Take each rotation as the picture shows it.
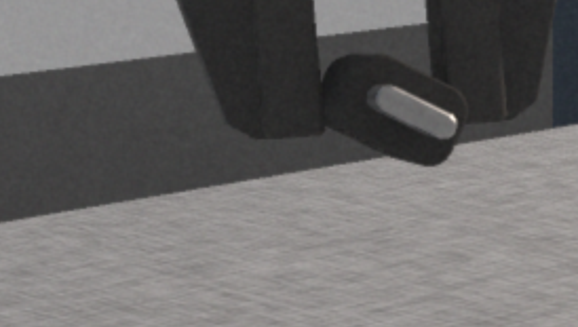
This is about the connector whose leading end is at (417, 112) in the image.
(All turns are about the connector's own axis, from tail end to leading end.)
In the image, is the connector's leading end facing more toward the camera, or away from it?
Toward
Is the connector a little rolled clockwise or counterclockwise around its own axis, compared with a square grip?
Clockwise
